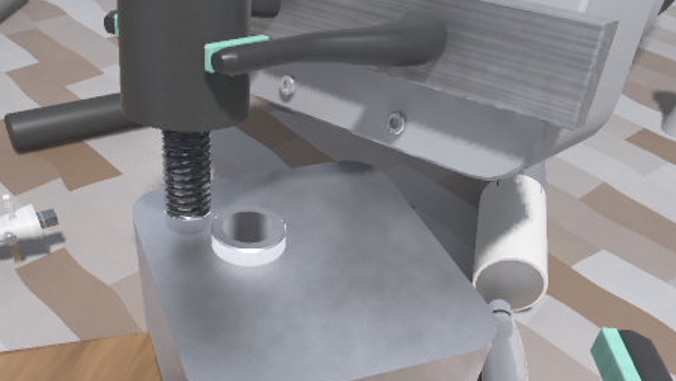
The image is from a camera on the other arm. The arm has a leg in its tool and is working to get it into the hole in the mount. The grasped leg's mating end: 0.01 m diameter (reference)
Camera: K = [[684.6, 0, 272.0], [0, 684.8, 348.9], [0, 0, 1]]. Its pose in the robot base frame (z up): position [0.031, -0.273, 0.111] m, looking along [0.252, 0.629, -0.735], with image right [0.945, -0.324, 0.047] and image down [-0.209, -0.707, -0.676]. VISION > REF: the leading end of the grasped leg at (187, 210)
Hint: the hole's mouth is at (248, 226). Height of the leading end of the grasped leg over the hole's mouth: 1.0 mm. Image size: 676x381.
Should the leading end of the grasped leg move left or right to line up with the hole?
right
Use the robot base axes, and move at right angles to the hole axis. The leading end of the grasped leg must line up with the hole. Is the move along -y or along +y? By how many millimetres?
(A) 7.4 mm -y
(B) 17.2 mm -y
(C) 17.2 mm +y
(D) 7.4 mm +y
A
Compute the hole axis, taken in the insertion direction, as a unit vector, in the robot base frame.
[0.00, 0.00, -1.00]
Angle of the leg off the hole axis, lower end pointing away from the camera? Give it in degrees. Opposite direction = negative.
-10.5
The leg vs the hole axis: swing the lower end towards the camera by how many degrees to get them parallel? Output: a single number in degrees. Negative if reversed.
-10.5
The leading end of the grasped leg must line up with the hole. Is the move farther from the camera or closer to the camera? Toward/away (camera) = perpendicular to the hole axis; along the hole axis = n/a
closer
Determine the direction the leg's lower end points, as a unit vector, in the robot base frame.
[-0.07, -0.17, -0.98]
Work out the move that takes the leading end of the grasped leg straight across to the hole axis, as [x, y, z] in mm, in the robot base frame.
[11.3, -7.4, 0.0]
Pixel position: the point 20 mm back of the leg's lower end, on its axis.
(186, 116)
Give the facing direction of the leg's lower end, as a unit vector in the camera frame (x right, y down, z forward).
[-0.06, 0.80, 0.60]
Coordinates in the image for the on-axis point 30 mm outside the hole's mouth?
(252, 90)
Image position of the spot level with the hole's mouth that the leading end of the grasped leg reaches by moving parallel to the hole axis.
(187, 214)
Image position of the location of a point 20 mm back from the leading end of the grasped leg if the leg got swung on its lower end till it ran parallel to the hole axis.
(183, 124)
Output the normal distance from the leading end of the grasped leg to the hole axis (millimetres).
13.5
